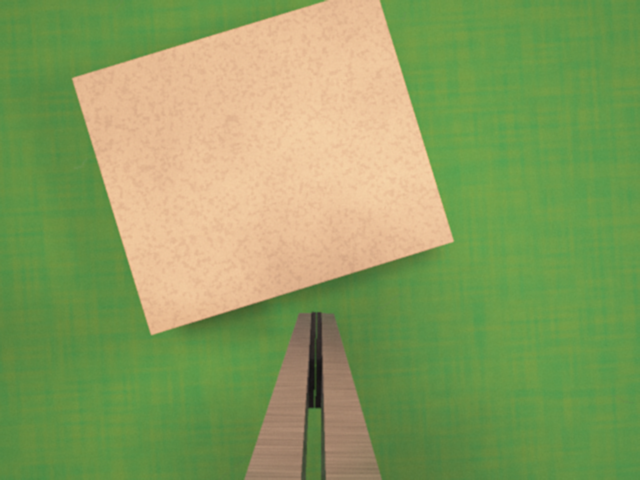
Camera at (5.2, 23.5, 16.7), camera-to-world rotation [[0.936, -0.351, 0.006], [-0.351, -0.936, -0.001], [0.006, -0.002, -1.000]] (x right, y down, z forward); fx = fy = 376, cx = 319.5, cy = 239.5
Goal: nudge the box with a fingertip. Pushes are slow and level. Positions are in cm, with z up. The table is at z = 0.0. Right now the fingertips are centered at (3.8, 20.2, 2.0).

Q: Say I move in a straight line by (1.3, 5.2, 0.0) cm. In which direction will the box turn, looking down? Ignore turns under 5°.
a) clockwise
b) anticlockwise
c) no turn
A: b

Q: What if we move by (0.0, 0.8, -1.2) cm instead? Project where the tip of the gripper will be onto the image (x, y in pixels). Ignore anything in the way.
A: (309, 308)

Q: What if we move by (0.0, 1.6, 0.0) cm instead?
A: (301, 293)
